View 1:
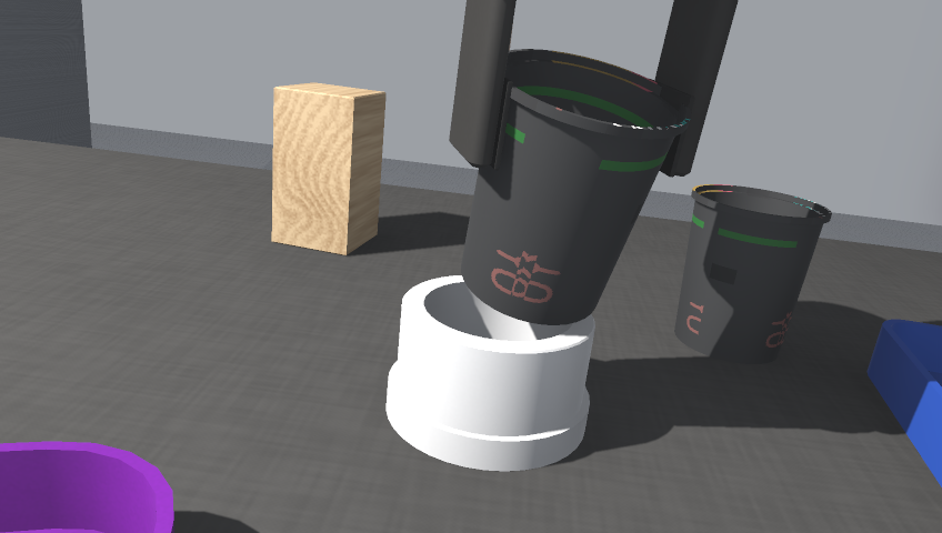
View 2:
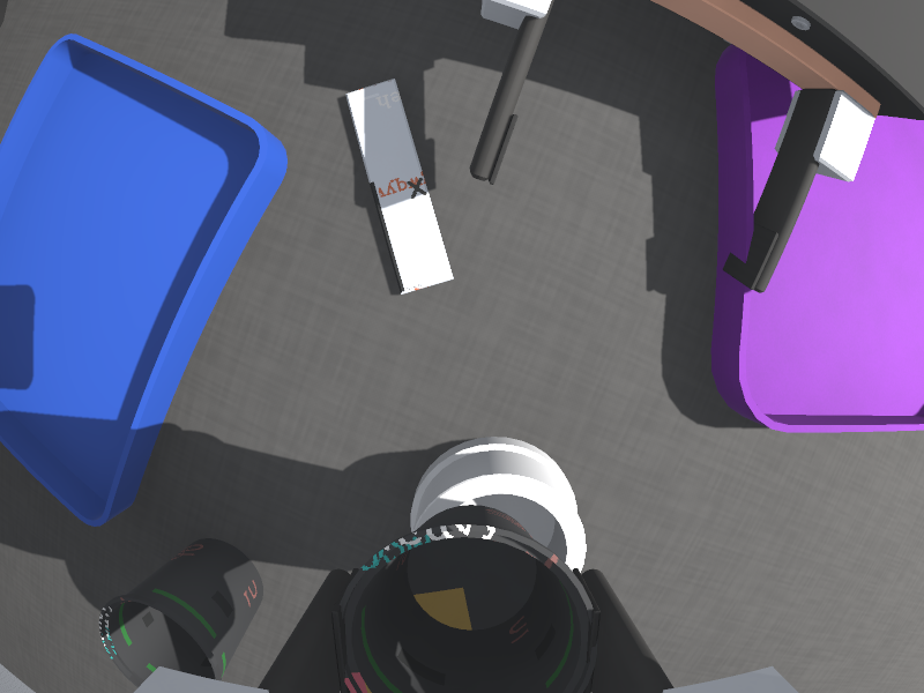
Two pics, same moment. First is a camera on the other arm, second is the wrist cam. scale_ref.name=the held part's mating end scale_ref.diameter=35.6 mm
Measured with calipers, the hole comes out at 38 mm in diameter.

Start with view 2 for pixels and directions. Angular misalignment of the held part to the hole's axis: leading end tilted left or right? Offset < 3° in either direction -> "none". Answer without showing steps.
none
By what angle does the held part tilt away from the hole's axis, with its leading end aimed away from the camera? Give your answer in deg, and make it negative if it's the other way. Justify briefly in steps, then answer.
If it were straight, the held part would be seen about 31° from end-on
It's seen about 15° from end-on
Its back end leans 31 - 15 = 16° closer to the camera, so its leading end points farther from the camera
Answer: 16
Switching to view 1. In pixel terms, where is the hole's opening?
(498, 308)
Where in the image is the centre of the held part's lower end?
(529, 280)
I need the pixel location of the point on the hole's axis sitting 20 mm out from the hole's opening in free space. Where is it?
(508, 232)
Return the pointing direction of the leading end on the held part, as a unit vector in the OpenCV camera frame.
[-0.21, 0.82, 0.53]
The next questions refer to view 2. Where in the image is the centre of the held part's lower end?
(471, 570)
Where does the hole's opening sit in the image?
(498, 556)
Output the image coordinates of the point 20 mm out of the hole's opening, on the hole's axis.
(503, 595)
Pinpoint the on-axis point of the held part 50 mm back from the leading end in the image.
(465, 646)
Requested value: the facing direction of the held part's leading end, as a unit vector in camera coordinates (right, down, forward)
[0.03, 0.16, 0.99]
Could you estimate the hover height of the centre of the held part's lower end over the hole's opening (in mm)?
7.4 mm
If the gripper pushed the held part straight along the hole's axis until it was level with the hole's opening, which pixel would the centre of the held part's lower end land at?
(471, 557)
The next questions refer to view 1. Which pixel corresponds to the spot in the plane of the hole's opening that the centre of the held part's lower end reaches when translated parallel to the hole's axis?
(525, 307)
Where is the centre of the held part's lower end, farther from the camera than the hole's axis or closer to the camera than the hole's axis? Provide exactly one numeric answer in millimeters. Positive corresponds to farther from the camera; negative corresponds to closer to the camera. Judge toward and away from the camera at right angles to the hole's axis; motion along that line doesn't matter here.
3.1
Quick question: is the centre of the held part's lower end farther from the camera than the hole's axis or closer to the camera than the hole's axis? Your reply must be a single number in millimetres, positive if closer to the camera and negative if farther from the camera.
-3.1
